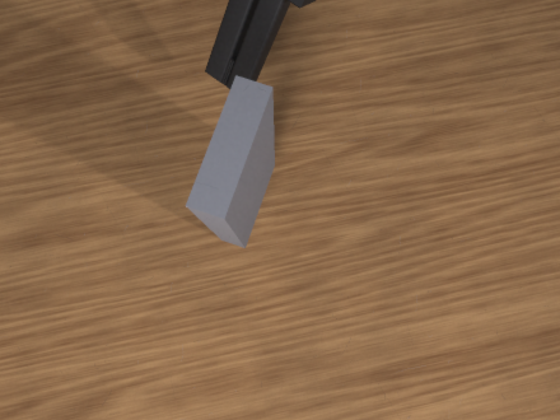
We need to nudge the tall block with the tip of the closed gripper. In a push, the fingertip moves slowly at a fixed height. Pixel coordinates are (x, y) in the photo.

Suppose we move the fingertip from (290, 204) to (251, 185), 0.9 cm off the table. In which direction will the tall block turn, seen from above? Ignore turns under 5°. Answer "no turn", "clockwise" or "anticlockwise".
anticlockwise
